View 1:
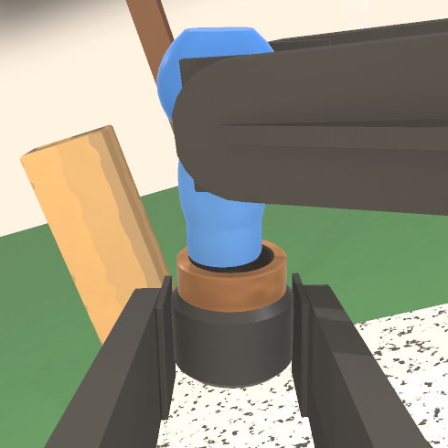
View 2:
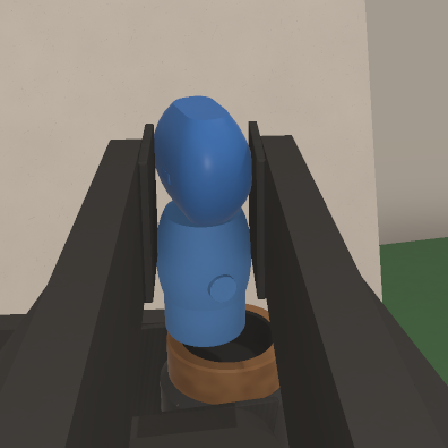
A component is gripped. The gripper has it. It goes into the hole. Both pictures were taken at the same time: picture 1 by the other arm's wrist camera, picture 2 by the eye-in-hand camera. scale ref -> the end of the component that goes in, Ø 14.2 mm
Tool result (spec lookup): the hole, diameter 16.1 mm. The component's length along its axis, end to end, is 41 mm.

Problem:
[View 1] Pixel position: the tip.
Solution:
[224, 252]
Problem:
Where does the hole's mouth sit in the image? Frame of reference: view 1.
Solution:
[231, 255]
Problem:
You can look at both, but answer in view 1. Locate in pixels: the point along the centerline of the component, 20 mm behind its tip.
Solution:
[222, 150]
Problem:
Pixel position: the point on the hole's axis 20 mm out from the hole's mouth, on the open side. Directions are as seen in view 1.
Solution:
[229, 155]
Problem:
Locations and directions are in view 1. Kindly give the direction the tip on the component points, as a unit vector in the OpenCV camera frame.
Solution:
[0.01, 0.91, 0.41]
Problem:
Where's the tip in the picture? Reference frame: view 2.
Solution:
[205, 324]
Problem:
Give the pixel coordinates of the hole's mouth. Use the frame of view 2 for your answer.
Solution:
[227, 333]
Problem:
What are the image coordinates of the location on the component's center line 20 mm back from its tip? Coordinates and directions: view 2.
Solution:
[203, 223]
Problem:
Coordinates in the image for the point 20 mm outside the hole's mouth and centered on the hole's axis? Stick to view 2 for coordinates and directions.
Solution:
[226, 233]
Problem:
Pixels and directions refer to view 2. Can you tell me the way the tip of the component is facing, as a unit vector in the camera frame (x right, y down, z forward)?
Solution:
[0.01, 0.93, 0.36]
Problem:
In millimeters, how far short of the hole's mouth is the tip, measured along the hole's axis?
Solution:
2.1 mm
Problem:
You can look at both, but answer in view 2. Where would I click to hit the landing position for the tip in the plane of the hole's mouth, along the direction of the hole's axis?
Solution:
[205, 334]
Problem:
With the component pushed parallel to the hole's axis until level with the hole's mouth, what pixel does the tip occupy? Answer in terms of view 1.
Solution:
[224, 263]
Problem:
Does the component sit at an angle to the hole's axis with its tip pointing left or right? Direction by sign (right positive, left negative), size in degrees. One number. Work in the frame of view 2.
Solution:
0
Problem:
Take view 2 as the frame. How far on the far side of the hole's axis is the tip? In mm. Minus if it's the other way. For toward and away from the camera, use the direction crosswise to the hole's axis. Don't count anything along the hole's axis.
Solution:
-0.1
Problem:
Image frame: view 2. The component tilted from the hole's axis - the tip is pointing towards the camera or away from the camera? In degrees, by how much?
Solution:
0°
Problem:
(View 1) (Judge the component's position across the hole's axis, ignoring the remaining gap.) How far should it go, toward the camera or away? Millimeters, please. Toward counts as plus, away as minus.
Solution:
-3.7 mm
